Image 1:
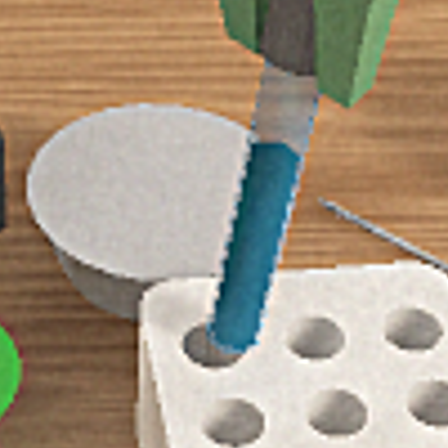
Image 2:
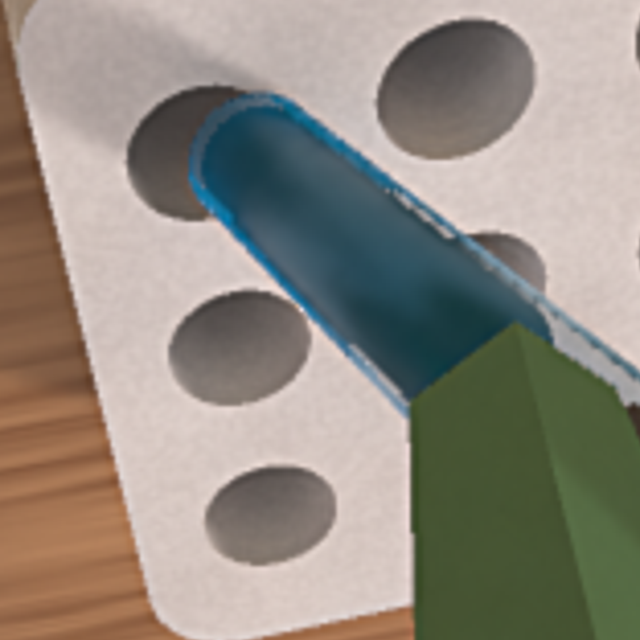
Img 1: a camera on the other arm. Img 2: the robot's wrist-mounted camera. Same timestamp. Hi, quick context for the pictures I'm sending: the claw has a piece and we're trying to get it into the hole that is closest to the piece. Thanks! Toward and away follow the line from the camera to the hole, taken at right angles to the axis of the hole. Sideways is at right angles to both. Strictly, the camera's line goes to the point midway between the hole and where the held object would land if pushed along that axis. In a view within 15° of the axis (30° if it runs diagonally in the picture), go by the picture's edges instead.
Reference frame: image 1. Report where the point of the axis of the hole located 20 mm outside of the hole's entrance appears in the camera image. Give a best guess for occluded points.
(219, 267)

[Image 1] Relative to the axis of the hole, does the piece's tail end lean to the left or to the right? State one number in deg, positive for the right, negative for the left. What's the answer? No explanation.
7

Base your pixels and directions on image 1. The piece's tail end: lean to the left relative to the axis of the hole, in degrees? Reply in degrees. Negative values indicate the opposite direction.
-7

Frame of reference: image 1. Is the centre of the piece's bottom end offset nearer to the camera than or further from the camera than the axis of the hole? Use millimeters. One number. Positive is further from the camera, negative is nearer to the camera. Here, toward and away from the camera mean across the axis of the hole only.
1

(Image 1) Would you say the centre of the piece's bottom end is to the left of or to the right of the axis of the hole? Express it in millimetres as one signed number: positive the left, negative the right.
-3

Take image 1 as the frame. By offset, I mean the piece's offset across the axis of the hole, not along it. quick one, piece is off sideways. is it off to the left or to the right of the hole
to the right

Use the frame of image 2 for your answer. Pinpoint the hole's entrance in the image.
(203, 154)

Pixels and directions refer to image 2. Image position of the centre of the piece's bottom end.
(249, 154)

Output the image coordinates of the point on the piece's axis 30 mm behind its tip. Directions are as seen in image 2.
(411, 301)

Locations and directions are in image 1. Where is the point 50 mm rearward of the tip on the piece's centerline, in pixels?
(287, 99)

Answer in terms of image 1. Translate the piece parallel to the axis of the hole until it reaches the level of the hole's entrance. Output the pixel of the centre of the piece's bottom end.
(231, 345)

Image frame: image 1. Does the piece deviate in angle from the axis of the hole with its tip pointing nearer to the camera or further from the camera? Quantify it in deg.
nearer, 12°

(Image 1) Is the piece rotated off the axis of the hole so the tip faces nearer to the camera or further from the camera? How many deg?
nearer, 12°

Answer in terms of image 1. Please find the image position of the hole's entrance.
(213, 345)

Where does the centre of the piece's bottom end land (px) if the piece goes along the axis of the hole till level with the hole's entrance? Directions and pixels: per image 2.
(246, 146)

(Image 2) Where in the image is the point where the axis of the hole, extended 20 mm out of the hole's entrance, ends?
(256, 302)

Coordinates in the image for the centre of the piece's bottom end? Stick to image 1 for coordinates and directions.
(231, 340)

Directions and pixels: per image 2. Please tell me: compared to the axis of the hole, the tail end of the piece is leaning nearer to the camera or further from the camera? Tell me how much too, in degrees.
nearer, 9°

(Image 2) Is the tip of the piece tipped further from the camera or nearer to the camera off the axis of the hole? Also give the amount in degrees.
further, 9°
